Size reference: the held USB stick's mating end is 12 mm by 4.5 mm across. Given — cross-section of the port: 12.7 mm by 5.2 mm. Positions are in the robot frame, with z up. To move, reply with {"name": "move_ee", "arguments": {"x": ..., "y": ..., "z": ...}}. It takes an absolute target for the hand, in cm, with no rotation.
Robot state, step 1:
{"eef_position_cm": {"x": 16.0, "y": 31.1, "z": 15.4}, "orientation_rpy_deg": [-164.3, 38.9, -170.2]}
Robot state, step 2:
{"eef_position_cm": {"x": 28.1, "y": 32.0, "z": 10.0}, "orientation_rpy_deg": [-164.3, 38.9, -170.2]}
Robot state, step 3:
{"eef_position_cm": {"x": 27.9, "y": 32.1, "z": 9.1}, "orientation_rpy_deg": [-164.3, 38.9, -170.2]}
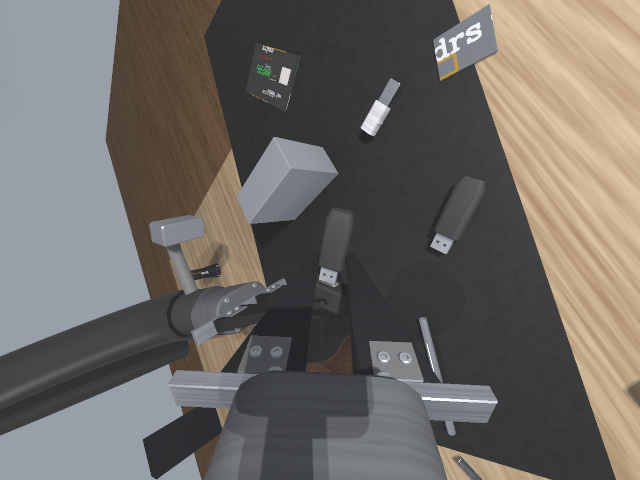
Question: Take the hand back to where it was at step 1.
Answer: {"name": "move_ee", "arguments": {"x": 16.0, "y": 31.1, "z": 15.4}}

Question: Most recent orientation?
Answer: [-164.3, 38.9, -170.2]
